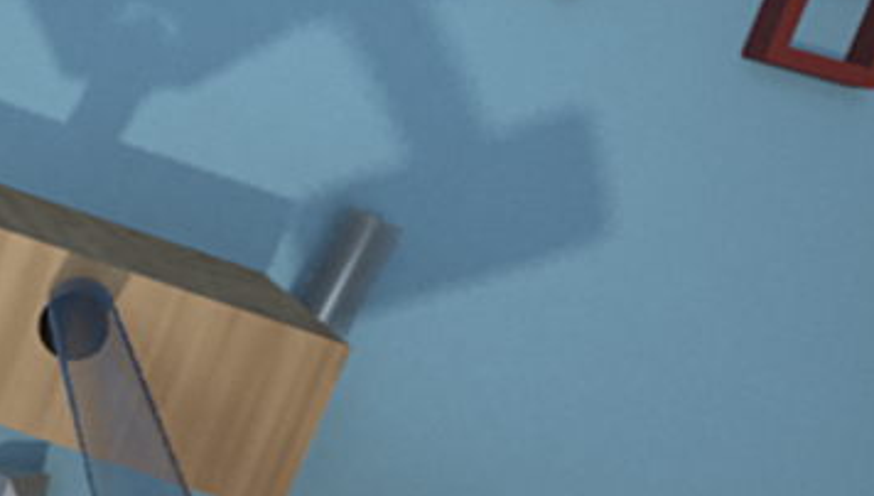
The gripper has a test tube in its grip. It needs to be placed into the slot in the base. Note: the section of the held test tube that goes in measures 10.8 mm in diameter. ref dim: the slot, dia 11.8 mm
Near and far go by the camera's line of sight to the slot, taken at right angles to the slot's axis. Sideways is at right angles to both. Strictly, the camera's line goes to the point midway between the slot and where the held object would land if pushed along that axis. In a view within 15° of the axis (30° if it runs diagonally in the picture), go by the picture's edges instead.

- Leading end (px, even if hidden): [79, 305]
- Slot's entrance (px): [73, 326]
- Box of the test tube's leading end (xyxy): [49, 278, 109, 332]
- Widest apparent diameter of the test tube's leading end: 60 px
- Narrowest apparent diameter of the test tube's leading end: 54 px
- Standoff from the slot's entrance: 1.8 mm
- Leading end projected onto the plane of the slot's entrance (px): [78, 302]

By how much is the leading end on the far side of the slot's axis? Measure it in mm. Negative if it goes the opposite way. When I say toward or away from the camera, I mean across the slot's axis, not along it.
-3.6

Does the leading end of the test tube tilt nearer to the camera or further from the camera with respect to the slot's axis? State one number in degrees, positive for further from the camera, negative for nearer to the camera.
-7

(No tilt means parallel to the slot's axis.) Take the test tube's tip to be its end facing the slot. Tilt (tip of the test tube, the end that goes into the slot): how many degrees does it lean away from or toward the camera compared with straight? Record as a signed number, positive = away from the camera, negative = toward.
-7°
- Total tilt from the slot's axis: 8 degrees
